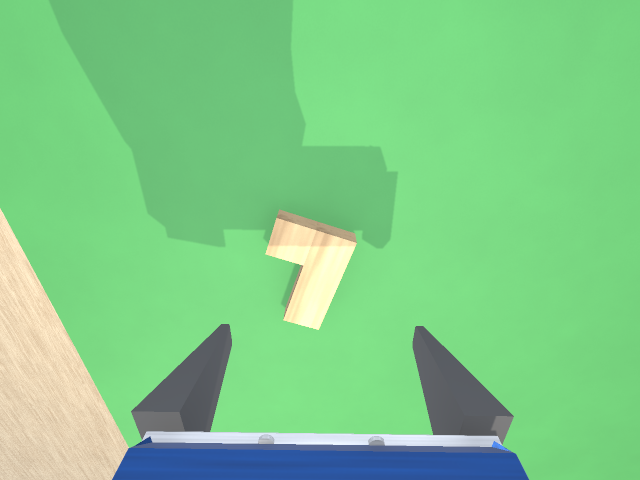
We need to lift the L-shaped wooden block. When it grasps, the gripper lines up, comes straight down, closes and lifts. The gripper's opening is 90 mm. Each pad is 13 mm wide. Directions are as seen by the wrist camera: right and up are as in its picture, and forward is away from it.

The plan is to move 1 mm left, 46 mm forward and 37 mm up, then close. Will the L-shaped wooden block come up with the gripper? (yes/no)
yes

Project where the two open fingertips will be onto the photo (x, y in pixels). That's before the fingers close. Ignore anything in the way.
[249, 253] and [391, 254]

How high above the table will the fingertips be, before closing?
6 mm

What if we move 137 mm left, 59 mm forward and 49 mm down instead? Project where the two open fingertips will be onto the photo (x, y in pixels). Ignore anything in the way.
[51, 380] and [184, 382]

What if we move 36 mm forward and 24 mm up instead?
[247, 276] and [396, 278]

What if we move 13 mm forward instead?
[237, 326] and [406, 328]

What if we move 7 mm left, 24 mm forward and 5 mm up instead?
[229, 313] and [388, 314]
